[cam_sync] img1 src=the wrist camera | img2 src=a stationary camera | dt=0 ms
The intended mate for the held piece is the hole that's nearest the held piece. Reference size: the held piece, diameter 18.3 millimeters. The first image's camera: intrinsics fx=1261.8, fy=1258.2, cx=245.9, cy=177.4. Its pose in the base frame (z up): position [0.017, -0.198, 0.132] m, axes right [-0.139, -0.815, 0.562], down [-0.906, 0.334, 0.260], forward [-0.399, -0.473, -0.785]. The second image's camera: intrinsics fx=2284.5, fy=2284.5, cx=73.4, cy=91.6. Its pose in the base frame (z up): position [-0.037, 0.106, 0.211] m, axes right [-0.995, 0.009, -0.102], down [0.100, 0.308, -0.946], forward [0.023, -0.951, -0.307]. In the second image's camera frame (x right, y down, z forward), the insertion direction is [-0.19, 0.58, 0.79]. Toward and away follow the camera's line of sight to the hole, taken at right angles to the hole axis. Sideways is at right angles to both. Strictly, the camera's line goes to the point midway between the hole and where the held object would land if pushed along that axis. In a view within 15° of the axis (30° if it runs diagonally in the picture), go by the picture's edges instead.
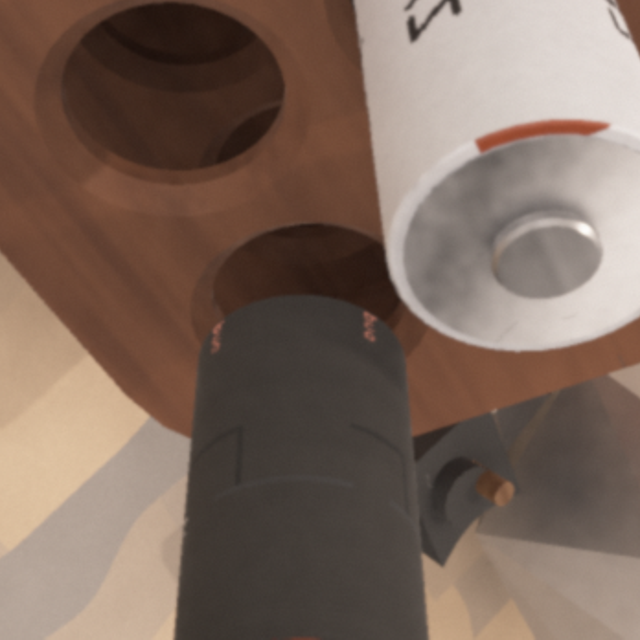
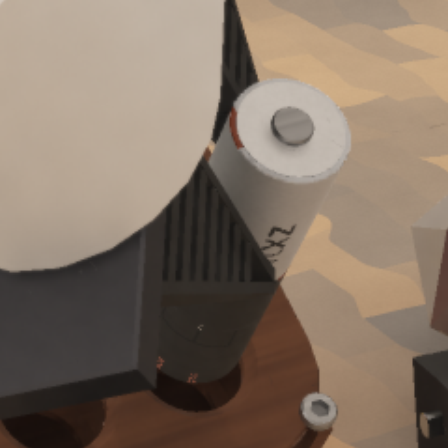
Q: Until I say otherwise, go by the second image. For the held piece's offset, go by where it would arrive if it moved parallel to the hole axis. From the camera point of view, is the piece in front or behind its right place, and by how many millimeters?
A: In front, 2 mm
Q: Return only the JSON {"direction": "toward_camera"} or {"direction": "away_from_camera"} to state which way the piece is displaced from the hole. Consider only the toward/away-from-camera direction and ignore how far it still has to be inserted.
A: {"direction": "toward_camera"}
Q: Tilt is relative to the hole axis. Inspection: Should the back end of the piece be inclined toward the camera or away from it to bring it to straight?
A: The back end should be inclined 1.9° away from the camera.
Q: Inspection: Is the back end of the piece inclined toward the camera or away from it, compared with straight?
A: The back end is inclined 1.9° toward the camera.
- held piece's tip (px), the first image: (301, 365)
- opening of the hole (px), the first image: (311, 312)
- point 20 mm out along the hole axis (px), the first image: (320, 484)
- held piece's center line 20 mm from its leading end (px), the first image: (301, 561)
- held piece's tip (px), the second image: (190, 335)
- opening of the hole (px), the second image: (193, 357)
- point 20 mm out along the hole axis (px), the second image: (220, 298)
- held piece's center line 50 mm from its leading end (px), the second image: (265, 182)
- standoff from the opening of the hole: 9 mm
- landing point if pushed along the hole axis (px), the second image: (178, 361)
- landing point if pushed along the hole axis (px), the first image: (298, 293)
